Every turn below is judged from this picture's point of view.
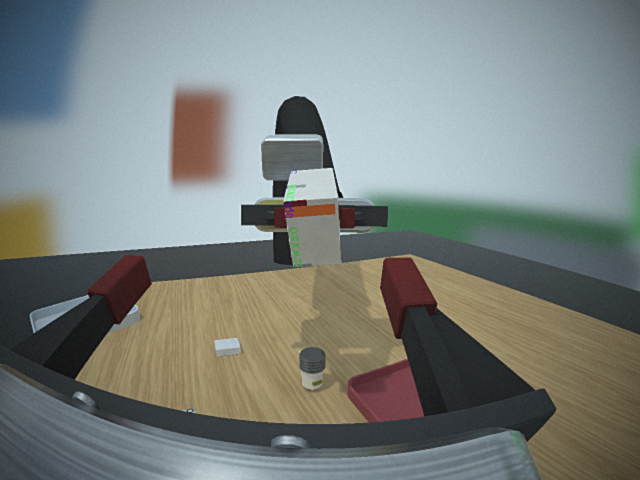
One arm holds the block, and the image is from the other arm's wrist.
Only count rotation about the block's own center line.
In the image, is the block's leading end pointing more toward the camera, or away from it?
toward
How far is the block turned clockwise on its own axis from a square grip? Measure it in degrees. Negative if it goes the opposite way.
-6
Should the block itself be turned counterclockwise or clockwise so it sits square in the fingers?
clockwise
